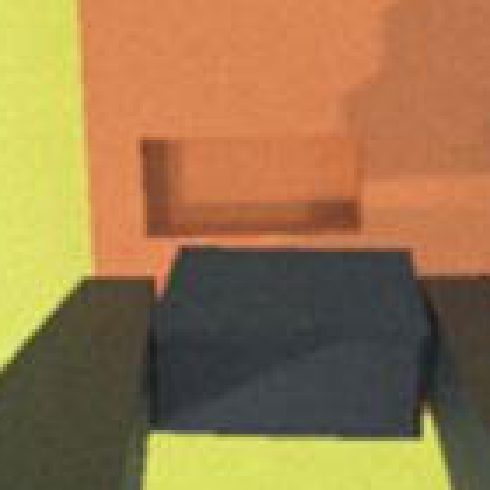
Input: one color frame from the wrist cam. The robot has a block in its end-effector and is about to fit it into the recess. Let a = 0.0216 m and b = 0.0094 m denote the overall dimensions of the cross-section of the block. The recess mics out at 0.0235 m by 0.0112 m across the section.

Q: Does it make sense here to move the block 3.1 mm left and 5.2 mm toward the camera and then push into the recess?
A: Not yet. Tilt the block's rear end 4 deg right and 4 deg away from the camera, pivoting on its leading end. Then make that move, and slide it straight in.
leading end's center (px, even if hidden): (294, 292)
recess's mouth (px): (252, 186)
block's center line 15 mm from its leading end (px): (289, 350)
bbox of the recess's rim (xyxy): [140, 132, 361, 238]
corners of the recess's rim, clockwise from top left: (140, 138), (361, 132), (361, 232), (144, 238)
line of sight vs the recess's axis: 18 deg
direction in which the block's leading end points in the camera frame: [0.10, -0.15, 0.98]
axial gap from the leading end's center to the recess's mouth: 17.5 mm
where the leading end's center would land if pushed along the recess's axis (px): (285, 228)
